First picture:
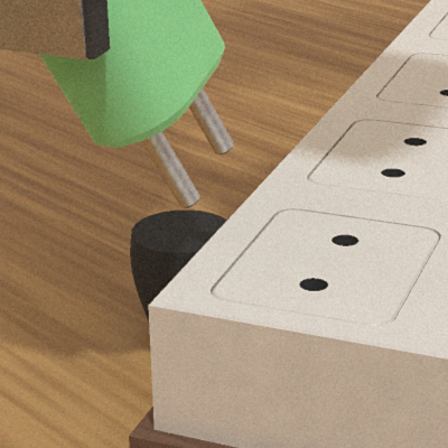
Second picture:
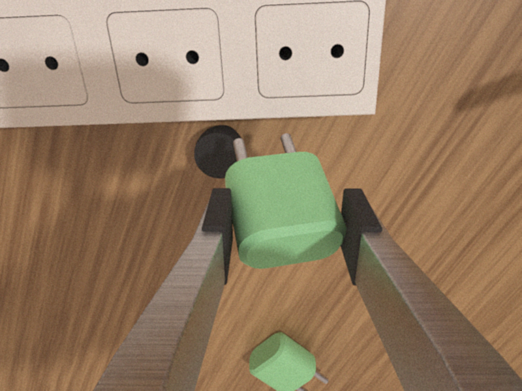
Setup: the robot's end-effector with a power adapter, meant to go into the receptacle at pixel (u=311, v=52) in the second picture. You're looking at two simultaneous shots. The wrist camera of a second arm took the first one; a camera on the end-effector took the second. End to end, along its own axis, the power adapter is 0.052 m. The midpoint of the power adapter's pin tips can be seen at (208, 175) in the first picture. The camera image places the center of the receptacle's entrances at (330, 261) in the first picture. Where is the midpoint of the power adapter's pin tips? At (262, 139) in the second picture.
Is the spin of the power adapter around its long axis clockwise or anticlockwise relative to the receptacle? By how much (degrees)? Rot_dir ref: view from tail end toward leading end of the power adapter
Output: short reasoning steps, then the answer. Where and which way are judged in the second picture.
Across its leading end, its midline runs from (233, 142) to (290, 136)
Matched to the receptacle, that would run from (233, 143) to (290, 135)
So it's rolled about 2° clockwise
So: 2 deg clockwise

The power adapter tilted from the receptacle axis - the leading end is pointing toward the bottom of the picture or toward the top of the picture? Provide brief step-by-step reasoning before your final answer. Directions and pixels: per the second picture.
Leading end at (262, 139)
50 mm back along its center line: (293, 245)
If it were straight, that would be at (259, 196)
The difference has a component of 57.9 px toward the bottom of the picture
At about 2.88 px/mm, that's 57.9 / 2.88 = 20.1 mm
Its tail end leans asin(20.1 / 50) = 24° that way, so its leading end points toward the top of the picture
So: up

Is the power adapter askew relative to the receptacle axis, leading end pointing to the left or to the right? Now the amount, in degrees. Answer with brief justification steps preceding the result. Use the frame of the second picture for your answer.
Leading end at (262, 139)
50 mm back along its center line: (293, 245)
If it were straight, that would be at (259, 196)
The difference has a component of 35.9 px to the right
At about 3.36 px/mm, that's 35.9 / 3.36 = 10.7 mm
Its tail end leans asin(10.7 / 50) = 12° that way, so its leading end points to the left
So: 12 deg left

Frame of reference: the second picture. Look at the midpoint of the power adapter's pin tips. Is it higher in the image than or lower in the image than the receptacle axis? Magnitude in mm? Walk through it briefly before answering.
Leading end at (262, 139), receptacle at (311, 52)
Gap along the axis ≈ 4.8 mm
Pushed straight in, it lands at (262, 135)
Its miss has a component of 83.2 px toward the bottom of the picture
Scale that way ≈ 2.6 px/mm
Offset = 83.2 / 2.6 = 32.0 mm
So: 32.0 mm lower

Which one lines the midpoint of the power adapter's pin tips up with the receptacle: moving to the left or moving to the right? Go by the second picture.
right

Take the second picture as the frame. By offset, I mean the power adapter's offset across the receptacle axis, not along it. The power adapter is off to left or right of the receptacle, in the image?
Left
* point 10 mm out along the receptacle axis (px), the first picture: (331, 210)
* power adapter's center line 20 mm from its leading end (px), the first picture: (160, 91)
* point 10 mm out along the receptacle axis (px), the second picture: (314, 55)
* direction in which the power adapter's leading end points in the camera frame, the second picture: [-0.20, -0.76, 0.62]
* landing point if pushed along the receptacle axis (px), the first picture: (209, 197)
